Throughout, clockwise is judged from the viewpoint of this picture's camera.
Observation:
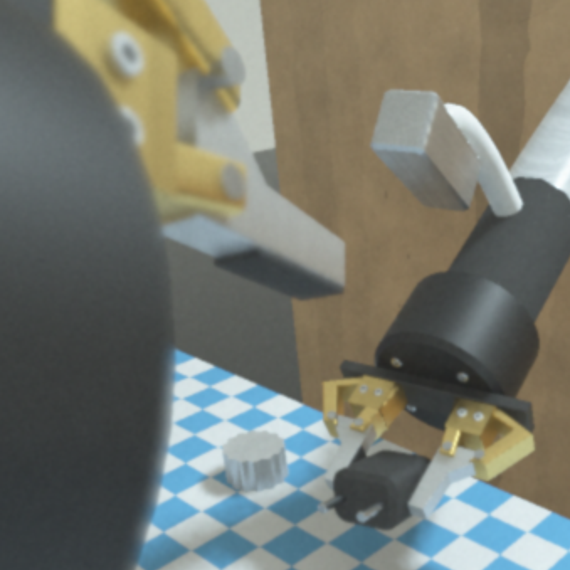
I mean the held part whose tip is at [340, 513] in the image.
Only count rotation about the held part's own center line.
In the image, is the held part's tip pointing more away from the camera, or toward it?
toward
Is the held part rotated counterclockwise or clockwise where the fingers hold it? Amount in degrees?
counterclockwise, 6.0°
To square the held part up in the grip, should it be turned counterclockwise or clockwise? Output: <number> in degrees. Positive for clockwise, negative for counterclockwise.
6.0
